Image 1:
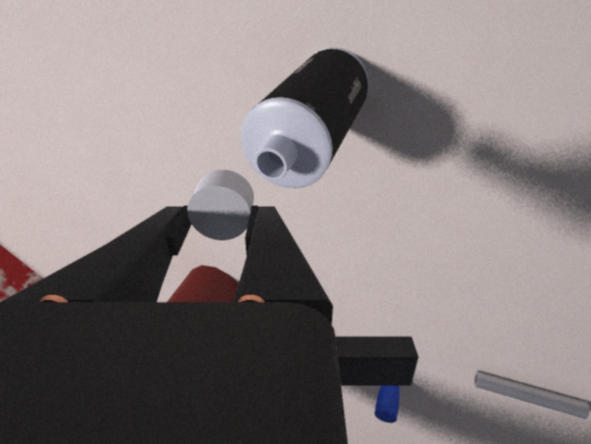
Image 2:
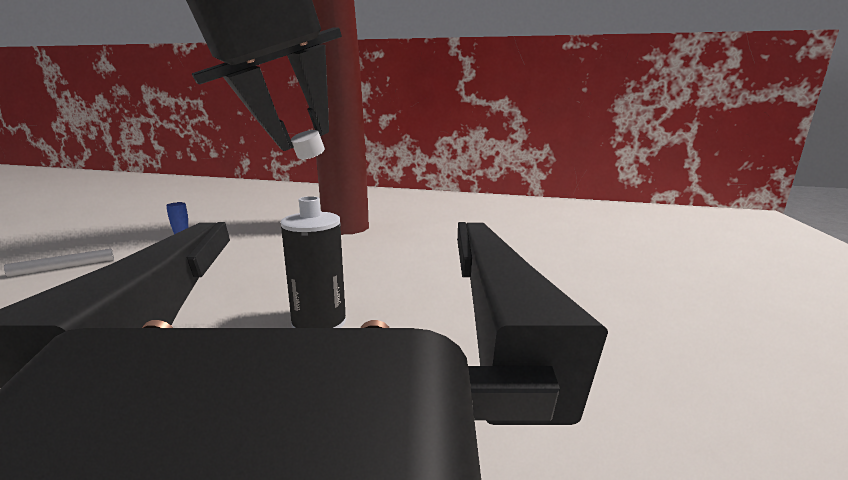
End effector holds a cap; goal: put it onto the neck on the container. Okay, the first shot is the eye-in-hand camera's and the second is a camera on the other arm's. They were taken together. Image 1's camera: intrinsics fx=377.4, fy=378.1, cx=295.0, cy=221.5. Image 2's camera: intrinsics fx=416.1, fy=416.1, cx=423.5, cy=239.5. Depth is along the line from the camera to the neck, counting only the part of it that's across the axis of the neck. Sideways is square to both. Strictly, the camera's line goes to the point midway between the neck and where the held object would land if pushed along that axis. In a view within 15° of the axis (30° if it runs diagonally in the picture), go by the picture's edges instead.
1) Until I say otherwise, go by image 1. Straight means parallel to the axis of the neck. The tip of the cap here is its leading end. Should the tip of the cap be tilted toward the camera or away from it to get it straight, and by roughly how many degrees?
Toward the camera, 17.9°
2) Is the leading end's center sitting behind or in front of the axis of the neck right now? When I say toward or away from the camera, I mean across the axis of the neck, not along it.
In front
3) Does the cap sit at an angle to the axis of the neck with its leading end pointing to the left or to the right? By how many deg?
Left, 10.8°
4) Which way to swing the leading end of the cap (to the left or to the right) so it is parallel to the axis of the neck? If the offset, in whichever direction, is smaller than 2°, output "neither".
Right
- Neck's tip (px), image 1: [270, 164]
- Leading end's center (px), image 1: [225, 195]
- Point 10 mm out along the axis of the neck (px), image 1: [261, 176]
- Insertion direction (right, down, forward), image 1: [0.33, -0.59, 0.73]
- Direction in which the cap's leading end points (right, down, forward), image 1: [0.00, -0.52, 0.86]
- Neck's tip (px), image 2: [309, 198]
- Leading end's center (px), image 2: [311, 152]
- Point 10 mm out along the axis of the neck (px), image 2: [307, 185]
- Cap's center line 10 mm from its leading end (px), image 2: [306, 140]
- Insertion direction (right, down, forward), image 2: [-0.01, 0.94, 0.33]
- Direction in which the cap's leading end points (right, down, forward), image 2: [0.20, 0.79, 0.58]
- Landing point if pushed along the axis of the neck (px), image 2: [314, 199]
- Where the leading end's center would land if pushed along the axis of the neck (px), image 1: [264, 151]
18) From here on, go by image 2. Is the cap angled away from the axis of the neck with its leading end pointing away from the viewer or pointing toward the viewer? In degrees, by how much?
Away, 13.3°
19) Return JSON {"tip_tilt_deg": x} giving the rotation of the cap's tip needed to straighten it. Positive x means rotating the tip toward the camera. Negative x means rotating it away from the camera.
{"tip_tilt_deg": 13.3}
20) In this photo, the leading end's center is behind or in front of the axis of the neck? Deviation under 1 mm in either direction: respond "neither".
In front
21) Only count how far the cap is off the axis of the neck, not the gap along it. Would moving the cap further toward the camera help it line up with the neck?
No
